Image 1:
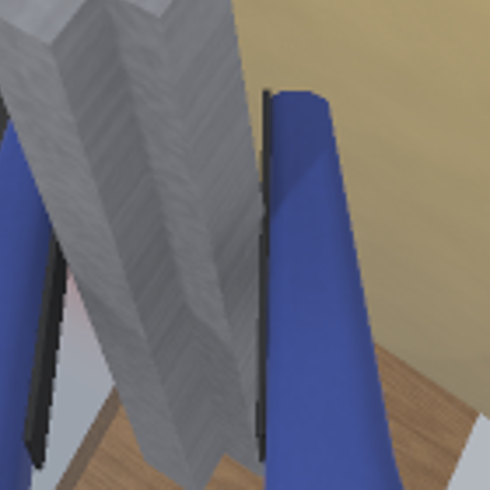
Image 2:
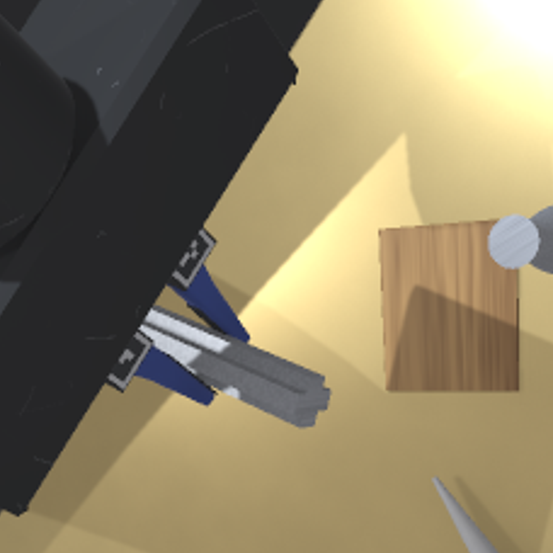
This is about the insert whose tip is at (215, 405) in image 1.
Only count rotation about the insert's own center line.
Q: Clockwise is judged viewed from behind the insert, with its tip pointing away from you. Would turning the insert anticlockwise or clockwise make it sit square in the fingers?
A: Anticlockwise
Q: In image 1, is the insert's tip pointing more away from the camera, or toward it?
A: Away
